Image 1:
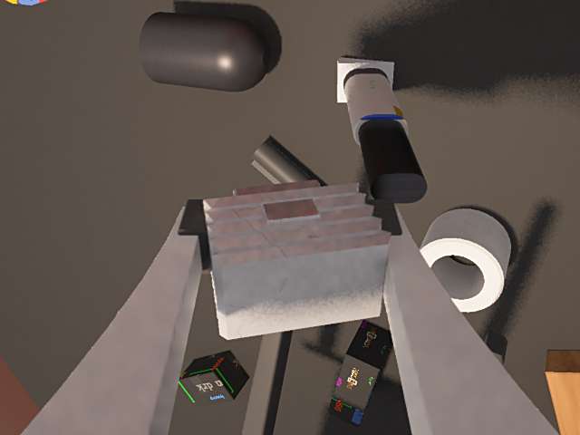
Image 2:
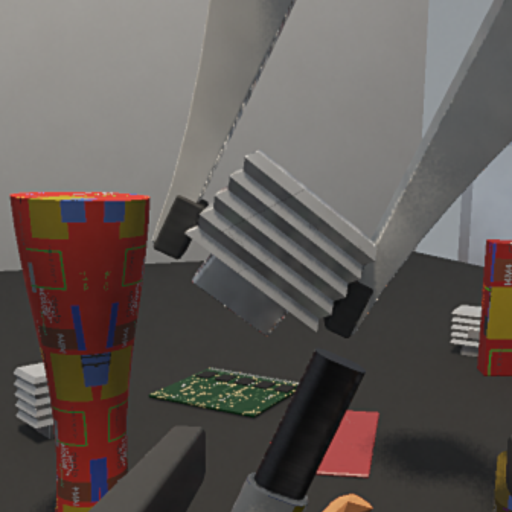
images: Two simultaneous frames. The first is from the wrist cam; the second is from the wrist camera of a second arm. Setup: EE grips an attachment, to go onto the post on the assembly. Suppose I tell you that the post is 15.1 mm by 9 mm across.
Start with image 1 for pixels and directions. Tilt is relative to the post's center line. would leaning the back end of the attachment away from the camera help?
no

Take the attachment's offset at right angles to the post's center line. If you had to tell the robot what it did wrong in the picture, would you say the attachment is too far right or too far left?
I'd say it's too far left.

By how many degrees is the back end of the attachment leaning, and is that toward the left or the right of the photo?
13°, toward the right.

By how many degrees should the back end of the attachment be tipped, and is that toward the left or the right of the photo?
13°, toward the left.
